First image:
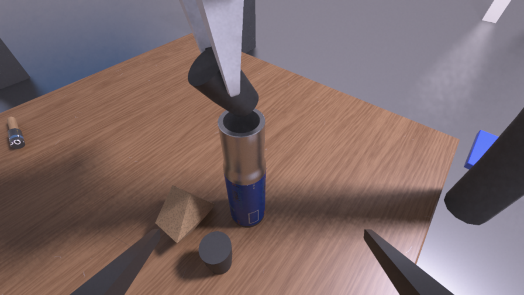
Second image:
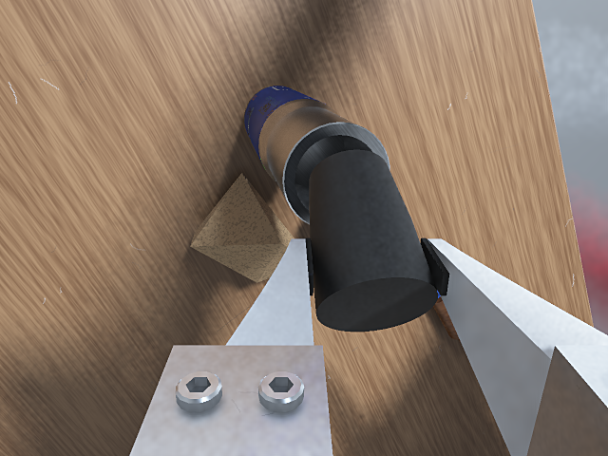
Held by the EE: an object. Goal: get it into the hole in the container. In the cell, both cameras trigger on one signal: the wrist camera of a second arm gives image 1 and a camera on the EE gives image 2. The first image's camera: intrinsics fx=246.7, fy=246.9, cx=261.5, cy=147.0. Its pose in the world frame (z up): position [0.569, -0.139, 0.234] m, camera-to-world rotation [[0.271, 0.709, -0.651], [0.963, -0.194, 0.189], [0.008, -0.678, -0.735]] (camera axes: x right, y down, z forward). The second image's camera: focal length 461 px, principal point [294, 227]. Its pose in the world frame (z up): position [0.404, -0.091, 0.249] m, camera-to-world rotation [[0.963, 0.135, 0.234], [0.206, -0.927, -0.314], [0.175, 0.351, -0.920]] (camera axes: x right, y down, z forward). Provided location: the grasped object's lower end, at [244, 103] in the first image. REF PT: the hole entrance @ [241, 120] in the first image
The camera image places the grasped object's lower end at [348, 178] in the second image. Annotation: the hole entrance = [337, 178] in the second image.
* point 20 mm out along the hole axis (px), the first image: [239, 95]
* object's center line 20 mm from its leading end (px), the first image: [225, 84]
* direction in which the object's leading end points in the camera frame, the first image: [0.51, 0.41, 0.76]
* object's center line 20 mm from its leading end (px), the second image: [362, 242]
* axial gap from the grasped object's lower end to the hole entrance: 1.3 cm
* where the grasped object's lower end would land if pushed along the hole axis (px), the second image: [336, 167]
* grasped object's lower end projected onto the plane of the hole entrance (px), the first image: [245, 118]

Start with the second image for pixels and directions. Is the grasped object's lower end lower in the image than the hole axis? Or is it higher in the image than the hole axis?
higher

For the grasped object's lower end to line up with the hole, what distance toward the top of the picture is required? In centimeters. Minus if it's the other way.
-0.3

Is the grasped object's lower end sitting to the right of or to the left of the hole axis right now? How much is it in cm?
0.1 cm left

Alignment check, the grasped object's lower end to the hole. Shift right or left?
right

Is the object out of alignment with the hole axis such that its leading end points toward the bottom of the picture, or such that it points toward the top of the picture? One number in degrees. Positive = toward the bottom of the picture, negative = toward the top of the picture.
-34

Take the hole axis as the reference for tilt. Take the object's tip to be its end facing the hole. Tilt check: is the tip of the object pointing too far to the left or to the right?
right

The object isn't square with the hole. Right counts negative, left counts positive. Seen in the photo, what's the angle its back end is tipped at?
3°
